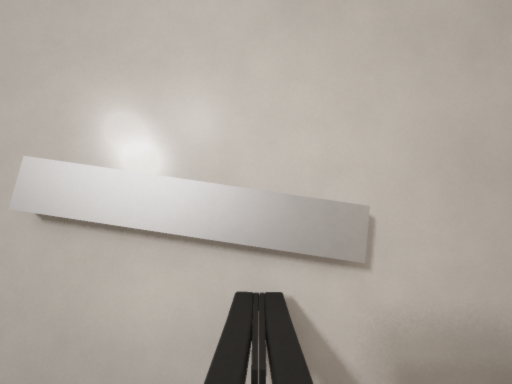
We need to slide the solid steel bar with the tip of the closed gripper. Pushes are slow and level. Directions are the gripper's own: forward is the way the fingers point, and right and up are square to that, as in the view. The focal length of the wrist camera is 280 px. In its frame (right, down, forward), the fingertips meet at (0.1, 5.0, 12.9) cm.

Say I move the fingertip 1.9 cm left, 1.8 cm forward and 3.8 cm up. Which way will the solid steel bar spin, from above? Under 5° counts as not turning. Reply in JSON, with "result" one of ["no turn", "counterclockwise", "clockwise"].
{"result": "counterclockwise"}

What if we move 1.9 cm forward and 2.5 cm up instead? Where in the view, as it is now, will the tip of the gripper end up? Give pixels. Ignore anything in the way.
(259, 231)
